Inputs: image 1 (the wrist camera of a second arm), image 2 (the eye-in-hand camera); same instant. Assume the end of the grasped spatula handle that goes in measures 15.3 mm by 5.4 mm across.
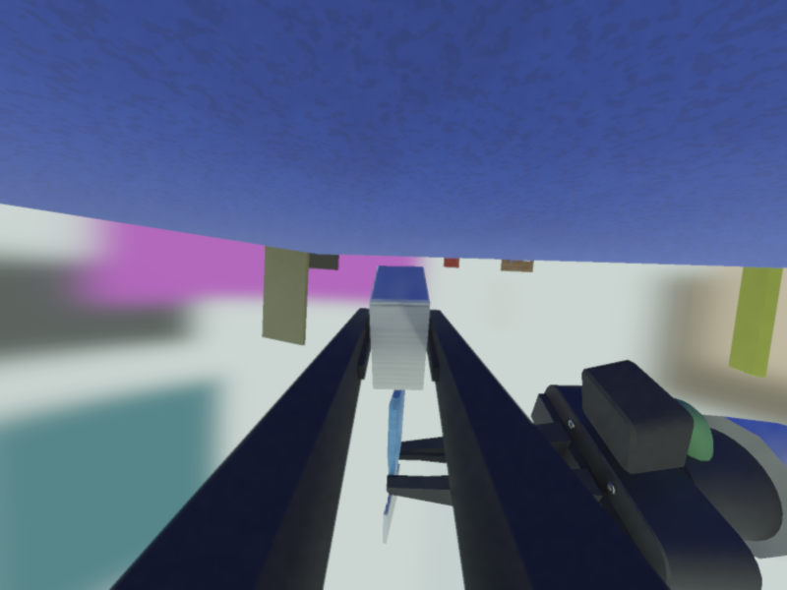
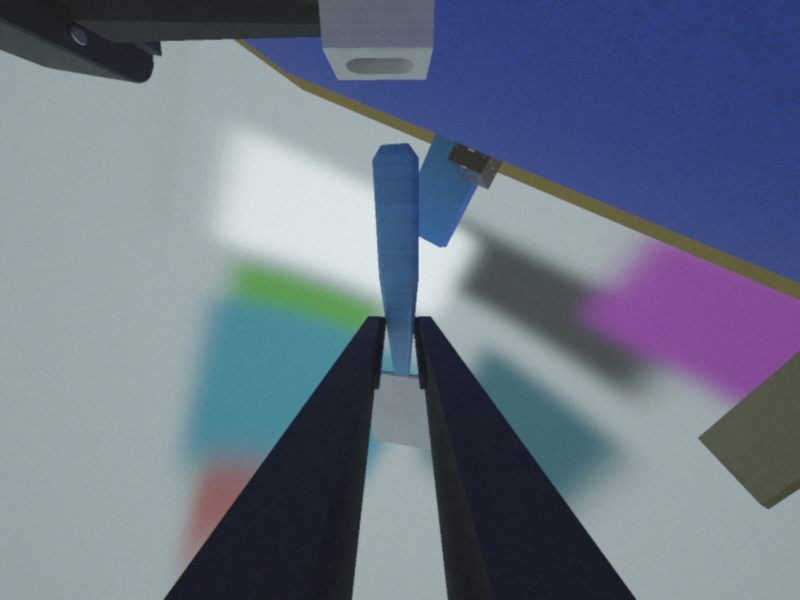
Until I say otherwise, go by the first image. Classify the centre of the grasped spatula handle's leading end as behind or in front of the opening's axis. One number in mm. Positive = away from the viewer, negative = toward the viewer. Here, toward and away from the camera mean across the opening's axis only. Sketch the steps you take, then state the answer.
The first image: leading end at (397, 390), opening at (398, 363)
The second image: leading end at (394, 144), opening at (380, 66)
Let g be the gap along the axis, d the offset away from the first image's camera, and s the offset to the right in the first image
s ≈ -0.1 mm
In the first image it looks 12.1 mm out along the axis: 0.74 g - 0.67 d = 12.1
In the second image it looks 3.9 mm across the axis (right is positive): 1.0 d - 0.05 s = 3.9
Solving: g = 19.9 mm, d = 3.9 mm
=> 3.9
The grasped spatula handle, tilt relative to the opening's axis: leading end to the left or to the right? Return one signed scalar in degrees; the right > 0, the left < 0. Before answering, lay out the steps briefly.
Leading end at (397, 390)
50 mm back along its center line: (394, 453)
If it were straight, that would be at (396, 455)
The difference has a component of 2.3 px to the left
At about 1.81 px/mm, that's 2.3 / 1.81 = 1.3 mm
Its rear end leans asin(1.3 / 50) = 1° that way, so its leading end points to the right
=> 1
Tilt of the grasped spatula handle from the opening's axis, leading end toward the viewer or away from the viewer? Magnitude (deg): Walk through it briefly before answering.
Leading end at (397, 390)
50 mm back along its center line: (394, 453)
If it were straight, that would be at (396, 455)
The difference has a component of 2.0 px away from the viewer
At about 1.8 px/mm, that's 2.0 / 1.8 = 1.1 mm
Its rear end leans asin(1.1 / 50) = 1° that way, so its leading end points toward the viewer
=> 1 deg toward
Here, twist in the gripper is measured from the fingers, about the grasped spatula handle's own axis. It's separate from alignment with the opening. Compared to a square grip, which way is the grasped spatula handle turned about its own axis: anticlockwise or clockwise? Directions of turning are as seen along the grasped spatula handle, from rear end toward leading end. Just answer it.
anticlockwise
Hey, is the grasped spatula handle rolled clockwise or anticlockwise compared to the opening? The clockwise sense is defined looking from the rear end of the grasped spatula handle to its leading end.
anticlockwise
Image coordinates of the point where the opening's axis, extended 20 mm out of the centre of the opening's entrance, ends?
(397, 397)
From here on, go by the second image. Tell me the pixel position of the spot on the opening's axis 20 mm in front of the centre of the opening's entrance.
(382, 144)
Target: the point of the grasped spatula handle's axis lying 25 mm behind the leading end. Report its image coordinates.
(397, 226)
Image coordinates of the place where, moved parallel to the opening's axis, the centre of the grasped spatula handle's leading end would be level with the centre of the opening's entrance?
(393, 66)
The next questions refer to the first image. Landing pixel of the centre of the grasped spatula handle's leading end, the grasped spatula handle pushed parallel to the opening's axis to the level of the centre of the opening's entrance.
(398, 357)
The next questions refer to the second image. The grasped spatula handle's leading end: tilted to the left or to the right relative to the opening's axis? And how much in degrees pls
1 deg left
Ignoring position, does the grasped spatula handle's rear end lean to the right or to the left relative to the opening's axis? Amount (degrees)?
1 deg right
